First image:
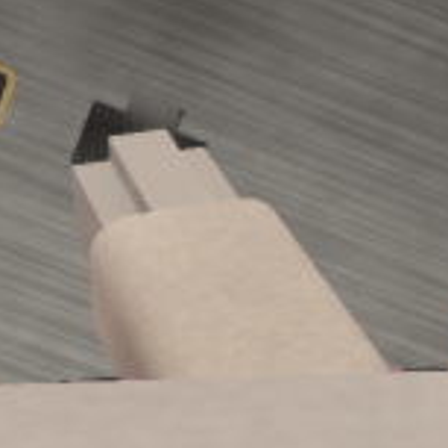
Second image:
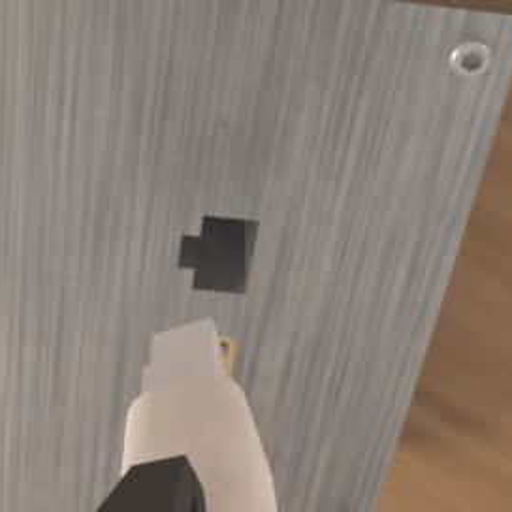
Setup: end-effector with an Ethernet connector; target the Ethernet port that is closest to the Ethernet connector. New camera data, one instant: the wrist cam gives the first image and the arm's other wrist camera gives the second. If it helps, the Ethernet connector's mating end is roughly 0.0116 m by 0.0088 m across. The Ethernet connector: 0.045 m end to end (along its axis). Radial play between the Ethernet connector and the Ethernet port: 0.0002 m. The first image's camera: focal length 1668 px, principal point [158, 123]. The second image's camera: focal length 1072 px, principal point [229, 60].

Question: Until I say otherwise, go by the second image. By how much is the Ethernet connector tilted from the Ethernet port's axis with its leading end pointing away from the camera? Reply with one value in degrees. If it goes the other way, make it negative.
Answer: +18
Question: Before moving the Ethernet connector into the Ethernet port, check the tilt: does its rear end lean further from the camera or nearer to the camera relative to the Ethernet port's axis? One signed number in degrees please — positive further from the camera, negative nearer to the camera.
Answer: -18
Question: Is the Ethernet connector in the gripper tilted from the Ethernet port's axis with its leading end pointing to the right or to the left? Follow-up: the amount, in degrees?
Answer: 2 degrees left
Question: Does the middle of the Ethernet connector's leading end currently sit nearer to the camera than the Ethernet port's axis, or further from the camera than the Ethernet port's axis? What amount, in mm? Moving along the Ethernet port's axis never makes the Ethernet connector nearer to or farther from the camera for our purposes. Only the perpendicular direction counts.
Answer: 0 mm
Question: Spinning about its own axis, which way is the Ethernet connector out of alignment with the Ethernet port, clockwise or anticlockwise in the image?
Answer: It's out anticlockwise.
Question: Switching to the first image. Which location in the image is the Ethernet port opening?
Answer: [138, 153]
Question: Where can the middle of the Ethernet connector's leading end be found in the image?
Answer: [139, 190]
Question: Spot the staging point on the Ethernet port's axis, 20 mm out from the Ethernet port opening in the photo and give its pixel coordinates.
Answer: [125, 221]
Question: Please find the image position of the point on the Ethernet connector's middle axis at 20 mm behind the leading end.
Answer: [202, 299]
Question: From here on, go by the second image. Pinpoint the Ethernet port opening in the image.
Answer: [225, 255]
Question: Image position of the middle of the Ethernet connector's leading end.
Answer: [198, 371]
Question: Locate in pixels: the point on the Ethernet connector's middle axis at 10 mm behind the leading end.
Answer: [199, 421]
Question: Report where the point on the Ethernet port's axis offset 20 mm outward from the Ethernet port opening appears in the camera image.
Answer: [225, 378]
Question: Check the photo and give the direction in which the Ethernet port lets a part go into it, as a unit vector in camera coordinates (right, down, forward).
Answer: [0.00, -0.51, 0.86]
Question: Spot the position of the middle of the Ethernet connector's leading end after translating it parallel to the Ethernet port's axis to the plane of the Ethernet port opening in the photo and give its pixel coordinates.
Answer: [201, 252]
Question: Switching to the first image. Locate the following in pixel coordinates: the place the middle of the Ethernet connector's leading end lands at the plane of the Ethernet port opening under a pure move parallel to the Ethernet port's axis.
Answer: [150, 126]
